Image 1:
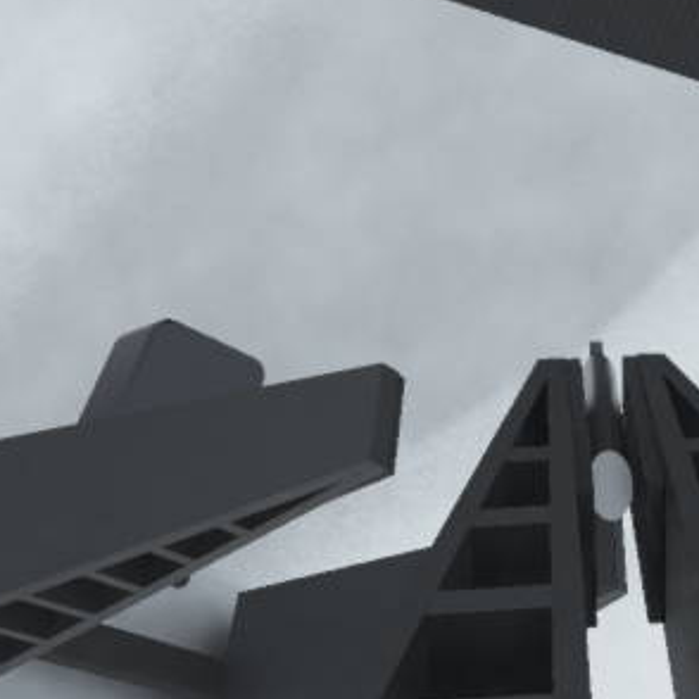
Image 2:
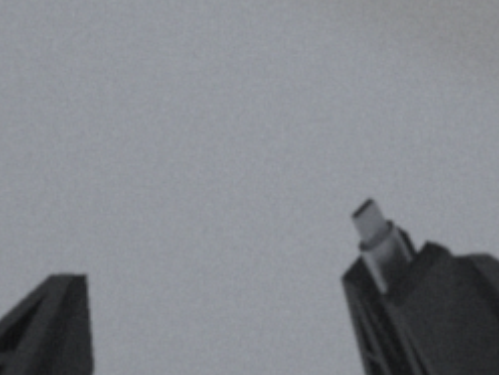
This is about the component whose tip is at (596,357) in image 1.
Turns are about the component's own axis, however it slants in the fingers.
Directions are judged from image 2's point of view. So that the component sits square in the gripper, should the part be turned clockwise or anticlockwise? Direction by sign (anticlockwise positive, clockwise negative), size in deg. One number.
+3
